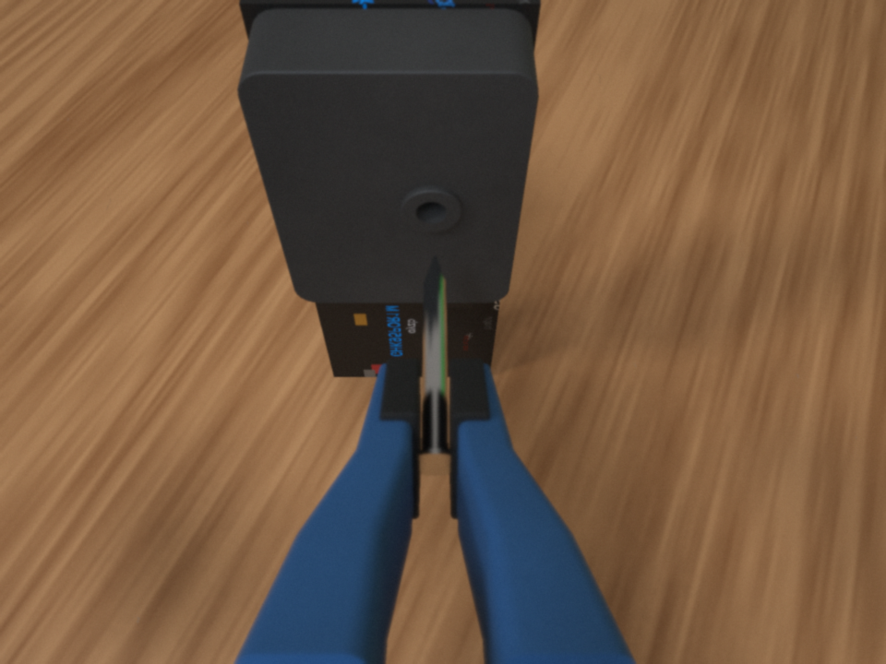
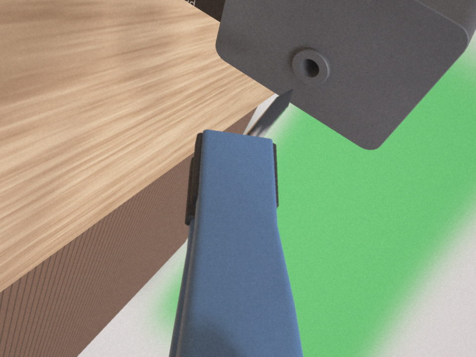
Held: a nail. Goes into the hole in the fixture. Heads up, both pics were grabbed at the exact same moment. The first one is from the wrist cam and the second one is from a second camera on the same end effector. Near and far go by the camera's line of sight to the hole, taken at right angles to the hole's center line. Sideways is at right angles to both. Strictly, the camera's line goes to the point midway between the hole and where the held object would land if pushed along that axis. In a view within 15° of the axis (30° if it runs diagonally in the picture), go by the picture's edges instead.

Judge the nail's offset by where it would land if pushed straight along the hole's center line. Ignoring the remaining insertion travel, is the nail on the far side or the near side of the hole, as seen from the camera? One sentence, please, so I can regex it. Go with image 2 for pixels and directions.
It is on the far side.
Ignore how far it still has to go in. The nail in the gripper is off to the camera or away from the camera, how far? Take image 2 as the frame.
Away from the camera, 0.9 mm.
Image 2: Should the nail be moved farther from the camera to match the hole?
No
